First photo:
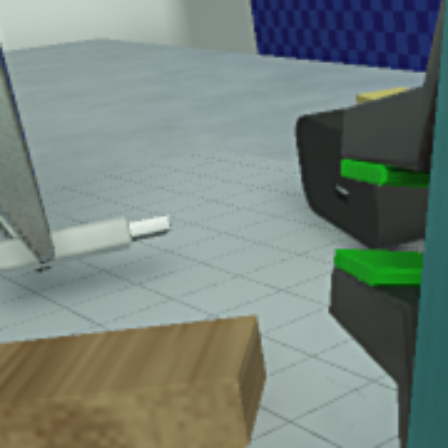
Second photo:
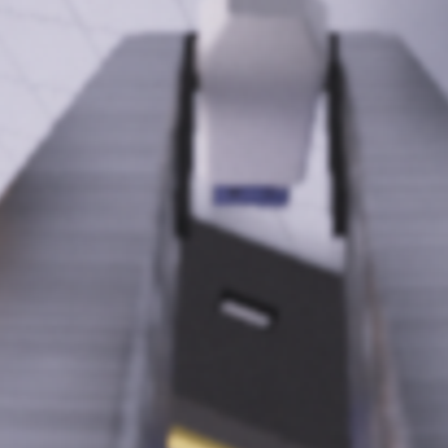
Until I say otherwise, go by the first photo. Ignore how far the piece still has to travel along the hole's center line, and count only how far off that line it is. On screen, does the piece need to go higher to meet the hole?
No
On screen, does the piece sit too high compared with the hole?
Yes
